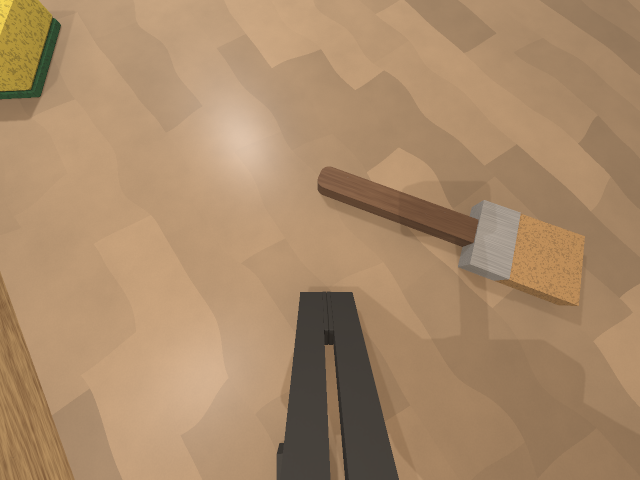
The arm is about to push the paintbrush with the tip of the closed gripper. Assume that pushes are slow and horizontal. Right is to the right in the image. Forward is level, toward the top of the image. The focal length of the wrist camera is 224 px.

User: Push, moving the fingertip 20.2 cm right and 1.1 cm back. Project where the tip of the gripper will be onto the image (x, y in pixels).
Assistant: (637, 314)

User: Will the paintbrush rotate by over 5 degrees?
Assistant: No

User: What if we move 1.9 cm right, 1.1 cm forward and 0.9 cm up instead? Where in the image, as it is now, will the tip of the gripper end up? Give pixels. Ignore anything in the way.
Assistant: (357, 279)

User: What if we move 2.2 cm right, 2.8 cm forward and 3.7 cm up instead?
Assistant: (371, 240)

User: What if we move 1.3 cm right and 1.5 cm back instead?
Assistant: (346, 322)

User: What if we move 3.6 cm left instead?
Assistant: (269, 297)
